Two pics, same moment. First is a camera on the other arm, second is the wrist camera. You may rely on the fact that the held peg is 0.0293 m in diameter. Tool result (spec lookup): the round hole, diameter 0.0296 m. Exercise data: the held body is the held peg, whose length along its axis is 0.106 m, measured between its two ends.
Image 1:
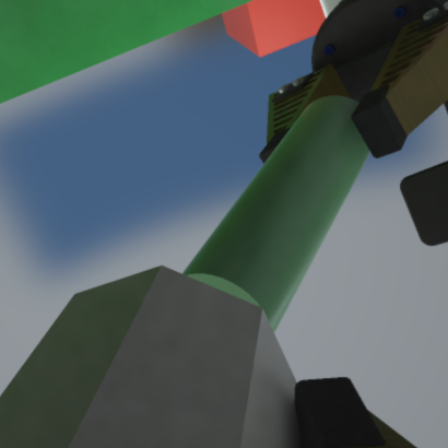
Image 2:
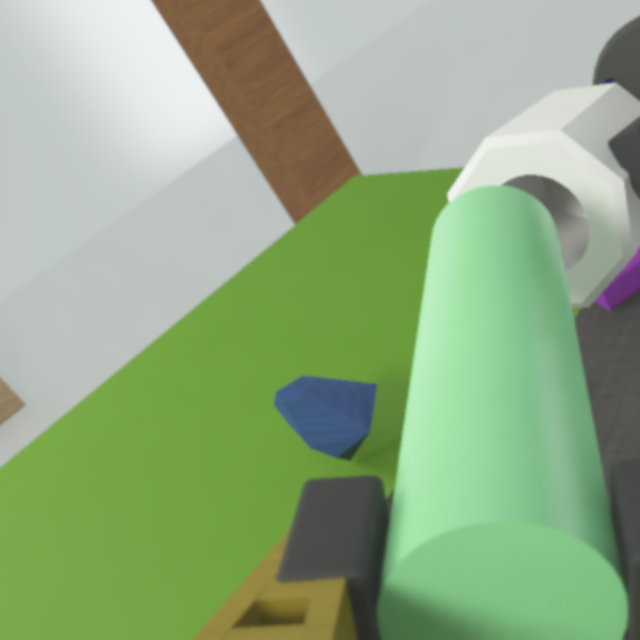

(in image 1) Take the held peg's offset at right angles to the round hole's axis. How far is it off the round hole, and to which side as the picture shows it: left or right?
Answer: 6.4 mm to the right
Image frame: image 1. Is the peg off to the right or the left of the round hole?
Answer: It's off to the right.
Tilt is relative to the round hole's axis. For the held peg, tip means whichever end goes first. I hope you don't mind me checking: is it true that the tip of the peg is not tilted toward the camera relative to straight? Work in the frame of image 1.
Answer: Yes
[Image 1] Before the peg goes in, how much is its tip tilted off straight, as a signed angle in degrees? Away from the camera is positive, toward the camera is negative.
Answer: +18°
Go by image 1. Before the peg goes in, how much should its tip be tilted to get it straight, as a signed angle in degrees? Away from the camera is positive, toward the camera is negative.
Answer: -18°
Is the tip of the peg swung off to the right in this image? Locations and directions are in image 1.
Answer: No.
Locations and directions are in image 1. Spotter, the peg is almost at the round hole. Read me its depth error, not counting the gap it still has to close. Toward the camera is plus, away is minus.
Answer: -4.4 mm
